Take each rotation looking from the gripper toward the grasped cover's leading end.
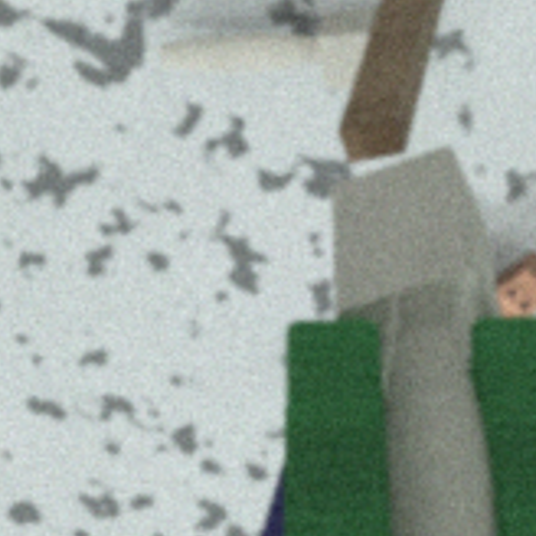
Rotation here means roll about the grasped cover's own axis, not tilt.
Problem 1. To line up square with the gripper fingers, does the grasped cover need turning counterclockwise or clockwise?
clockwise
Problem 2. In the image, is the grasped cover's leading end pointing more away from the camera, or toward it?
away
